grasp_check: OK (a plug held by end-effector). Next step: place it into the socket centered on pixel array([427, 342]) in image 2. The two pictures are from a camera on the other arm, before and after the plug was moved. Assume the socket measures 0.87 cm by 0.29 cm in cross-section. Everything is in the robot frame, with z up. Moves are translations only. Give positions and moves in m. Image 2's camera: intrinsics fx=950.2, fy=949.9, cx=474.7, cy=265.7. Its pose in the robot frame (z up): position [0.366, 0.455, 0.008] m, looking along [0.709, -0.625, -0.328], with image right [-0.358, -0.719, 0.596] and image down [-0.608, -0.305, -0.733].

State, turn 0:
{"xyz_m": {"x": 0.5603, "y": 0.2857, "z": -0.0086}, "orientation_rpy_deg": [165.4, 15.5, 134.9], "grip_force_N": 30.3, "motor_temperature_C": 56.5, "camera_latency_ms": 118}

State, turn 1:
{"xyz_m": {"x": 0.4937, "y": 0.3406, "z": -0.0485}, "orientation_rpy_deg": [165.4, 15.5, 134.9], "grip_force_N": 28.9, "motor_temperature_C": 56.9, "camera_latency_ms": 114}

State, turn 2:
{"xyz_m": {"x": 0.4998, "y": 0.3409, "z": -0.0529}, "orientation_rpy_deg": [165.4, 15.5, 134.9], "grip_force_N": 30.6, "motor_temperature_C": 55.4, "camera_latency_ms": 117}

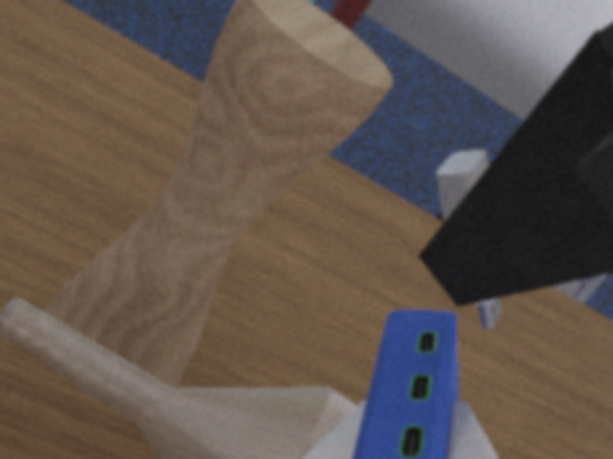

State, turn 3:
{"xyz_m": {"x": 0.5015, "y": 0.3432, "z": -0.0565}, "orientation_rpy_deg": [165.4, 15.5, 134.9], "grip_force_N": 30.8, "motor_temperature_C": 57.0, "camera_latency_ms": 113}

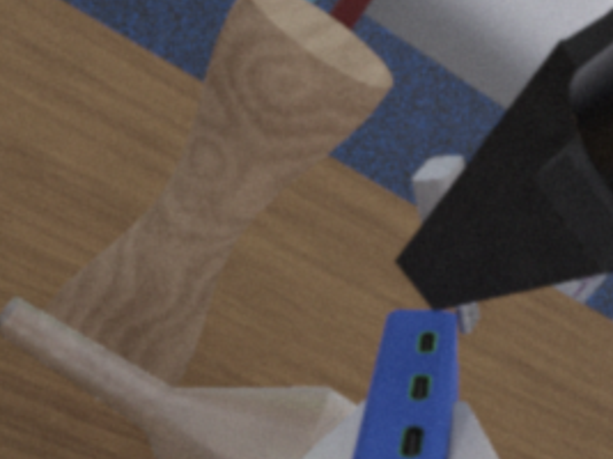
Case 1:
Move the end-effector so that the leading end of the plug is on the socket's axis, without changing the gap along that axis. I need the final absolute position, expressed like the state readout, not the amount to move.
{"x": 0.4986, "y": 0.3522, "z": -0.0614}
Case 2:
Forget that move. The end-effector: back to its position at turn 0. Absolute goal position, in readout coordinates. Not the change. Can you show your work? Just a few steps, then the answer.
Now at {"x": 0.5015, "y": 0.3432, "z": -0.0565}
Move by {"x": 0.0588, "y": -0.0575, "z": 0.0479}
x: 0.5015 + 0.0588 = 0.5603
y: 0.3432 - 0.0575 = 0.2857
z: -0.0565 + 0.0479 = -0.0086
So: {"x": 0.5603, "y": 0.2857, "z": -0.0086}
